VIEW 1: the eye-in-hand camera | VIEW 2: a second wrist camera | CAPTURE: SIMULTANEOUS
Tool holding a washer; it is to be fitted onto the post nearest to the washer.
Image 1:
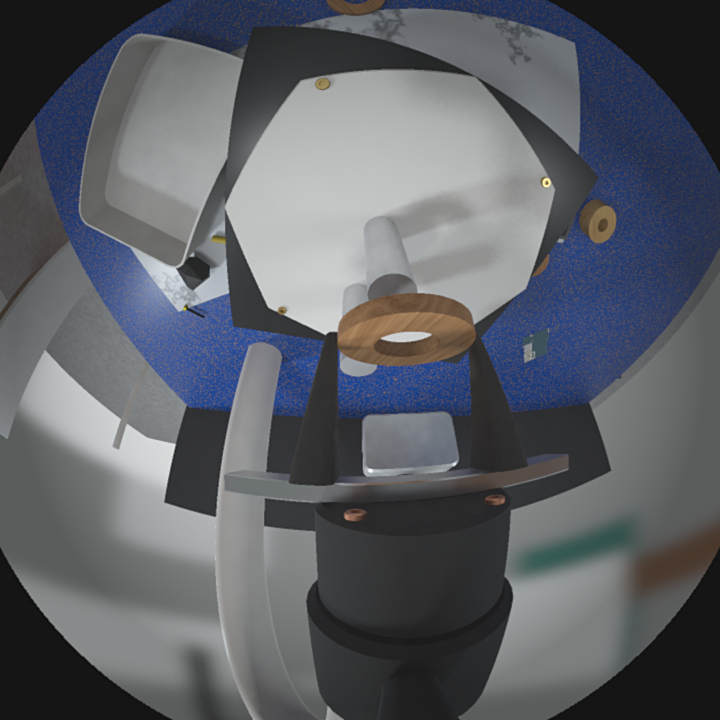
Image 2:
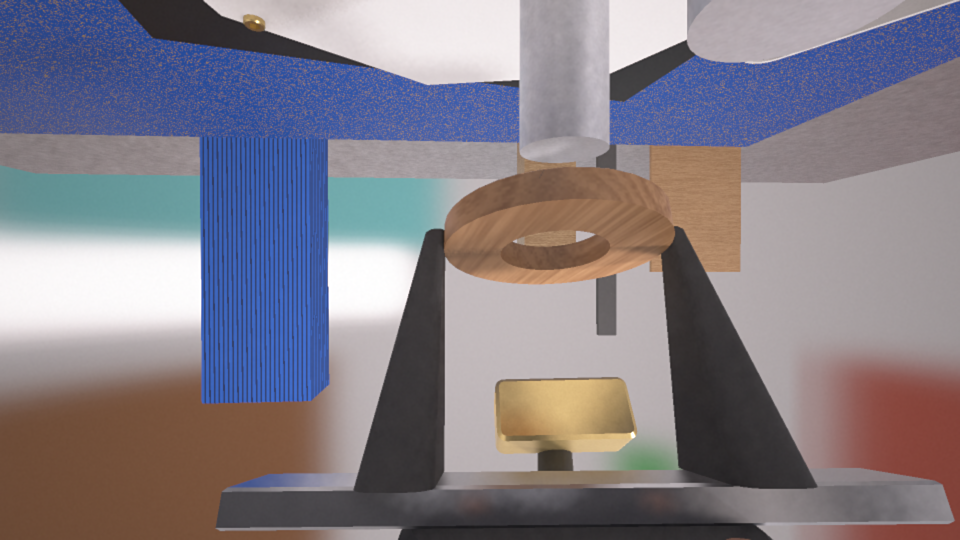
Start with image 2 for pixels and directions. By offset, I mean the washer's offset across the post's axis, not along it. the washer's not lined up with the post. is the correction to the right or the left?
to the right
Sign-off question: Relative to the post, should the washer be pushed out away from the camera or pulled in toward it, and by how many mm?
Out away from the camera, 2.5 mm
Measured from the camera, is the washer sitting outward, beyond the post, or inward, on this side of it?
Inward
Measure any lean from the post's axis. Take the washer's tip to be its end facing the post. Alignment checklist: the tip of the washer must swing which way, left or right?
right
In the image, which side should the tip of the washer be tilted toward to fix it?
Right
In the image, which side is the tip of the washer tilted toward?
Left
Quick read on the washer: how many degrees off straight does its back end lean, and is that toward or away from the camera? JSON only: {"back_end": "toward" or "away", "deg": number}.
{"back_end": "toward", "deg": 18}
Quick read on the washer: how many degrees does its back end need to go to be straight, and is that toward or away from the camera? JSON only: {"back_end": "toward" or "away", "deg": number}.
{"back_end": "away", "deg": 18}
